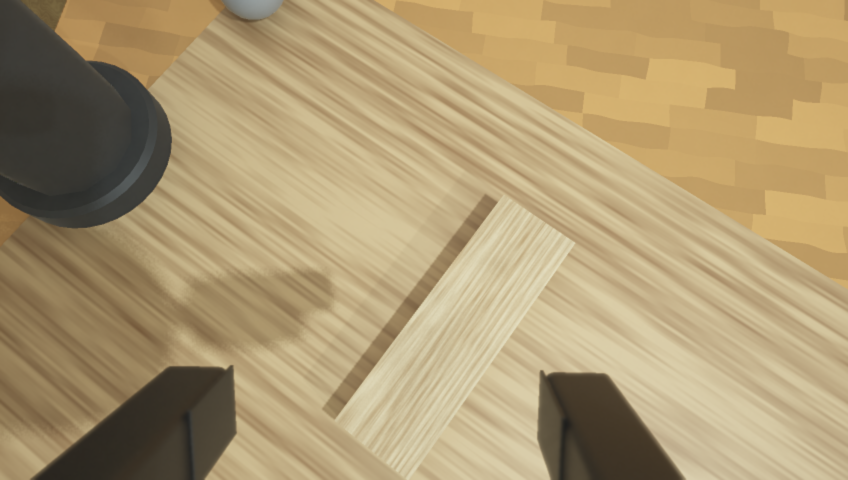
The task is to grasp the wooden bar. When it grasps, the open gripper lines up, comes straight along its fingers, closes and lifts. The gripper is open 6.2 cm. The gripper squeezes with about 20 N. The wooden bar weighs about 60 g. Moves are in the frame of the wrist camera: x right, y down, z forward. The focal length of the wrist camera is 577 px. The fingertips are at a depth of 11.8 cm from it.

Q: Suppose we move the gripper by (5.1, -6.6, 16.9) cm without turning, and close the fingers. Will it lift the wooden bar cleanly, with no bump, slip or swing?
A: No.

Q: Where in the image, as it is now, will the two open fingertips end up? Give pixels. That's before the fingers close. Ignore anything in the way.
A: (449, 172) and (574, 174)
